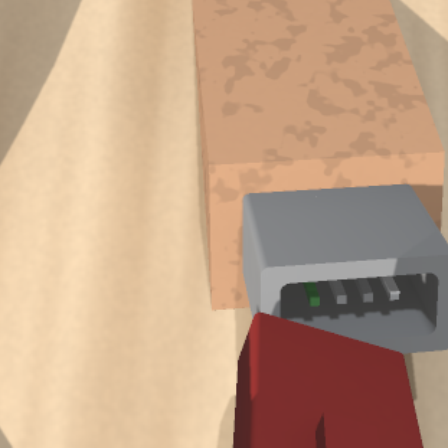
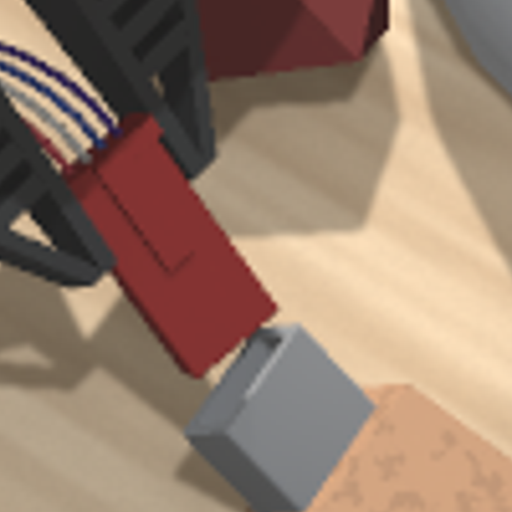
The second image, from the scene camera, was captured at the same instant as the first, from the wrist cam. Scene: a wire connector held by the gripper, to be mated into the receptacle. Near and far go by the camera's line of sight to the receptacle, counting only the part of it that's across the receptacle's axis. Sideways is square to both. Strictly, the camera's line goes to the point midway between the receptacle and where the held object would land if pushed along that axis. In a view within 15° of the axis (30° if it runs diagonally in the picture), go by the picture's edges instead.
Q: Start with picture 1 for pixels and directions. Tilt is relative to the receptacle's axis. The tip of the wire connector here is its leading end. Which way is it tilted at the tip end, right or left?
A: right
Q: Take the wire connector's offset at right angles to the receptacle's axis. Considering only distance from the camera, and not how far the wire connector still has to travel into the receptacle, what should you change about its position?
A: Move it closer to the camera
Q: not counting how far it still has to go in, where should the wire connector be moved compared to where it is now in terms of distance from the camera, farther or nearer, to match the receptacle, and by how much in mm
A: nearer, 1 mm
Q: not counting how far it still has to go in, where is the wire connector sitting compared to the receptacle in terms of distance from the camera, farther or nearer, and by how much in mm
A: farther, 1 mm
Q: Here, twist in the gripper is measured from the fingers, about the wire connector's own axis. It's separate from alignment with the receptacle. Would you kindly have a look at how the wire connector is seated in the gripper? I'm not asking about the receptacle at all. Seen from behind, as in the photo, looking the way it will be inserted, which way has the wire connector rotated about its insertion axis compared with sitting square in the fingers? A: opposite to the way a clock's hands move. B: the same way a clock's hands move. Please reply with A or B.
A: B
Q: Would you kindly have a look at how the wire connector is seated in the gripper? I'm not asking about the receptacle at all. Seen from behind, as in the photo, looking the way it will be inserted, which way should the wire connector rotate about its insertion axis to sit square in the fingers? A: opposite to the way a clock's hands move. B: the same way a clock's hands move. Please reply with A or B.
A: A
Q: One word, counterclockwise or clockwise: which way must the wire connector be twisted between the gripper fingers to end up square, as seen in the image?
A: counterclockwise
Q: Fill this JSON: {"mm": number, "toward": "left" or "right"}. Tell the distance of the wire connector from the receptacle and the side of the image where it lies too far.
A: {"mm": 4, "toward": "left"}
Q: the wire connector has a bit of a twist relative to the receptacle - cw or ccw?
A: cw
